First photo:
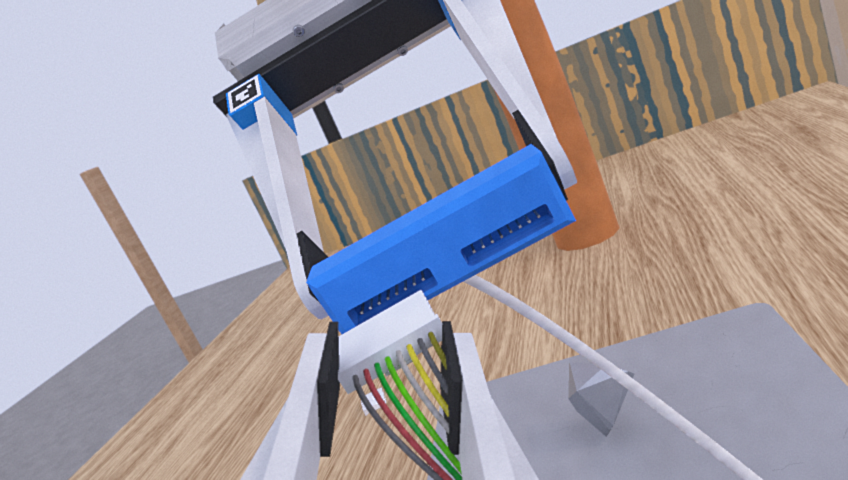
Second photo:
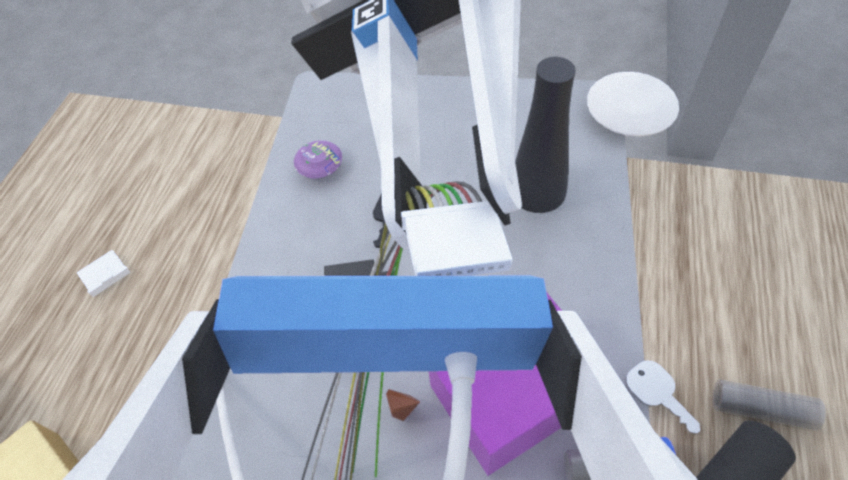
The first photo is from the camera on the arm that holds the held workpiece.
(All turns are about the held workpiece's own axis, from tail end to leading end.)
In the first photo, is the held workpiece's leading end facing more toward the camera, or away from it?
Away
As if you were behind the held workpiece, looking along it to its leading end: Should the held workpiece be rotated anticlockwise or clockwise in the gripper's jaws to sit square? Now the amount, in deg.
Clockwise, 29 deg
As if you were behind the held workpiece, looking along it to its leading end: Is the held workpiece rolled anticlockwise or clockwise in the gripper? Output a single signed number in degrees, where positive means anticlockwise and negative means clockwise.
29
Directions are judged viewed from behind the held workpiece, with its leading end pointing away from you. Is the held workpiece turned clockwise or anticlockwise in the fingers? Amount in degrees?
Anticlockwise, 29 deg
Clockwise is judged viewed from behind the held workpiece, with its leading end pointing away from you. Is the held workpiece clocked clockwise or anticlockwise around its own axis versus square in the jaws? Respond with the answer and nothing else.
Anticlockwise
